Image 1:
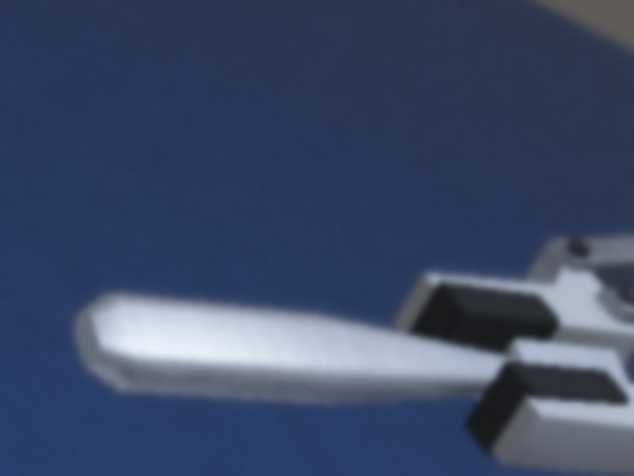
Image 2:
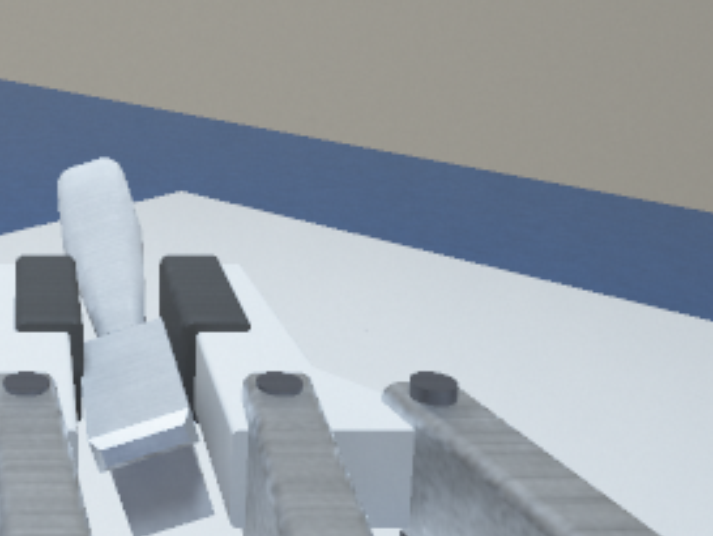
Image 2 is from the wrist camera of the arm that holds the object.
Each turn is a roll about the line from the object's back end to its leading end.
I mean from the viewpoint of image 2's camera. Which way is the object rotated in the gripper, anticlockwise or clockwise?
Anticlockwise
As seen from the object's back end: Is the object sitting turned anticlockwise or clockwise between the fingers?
Anticlockwise
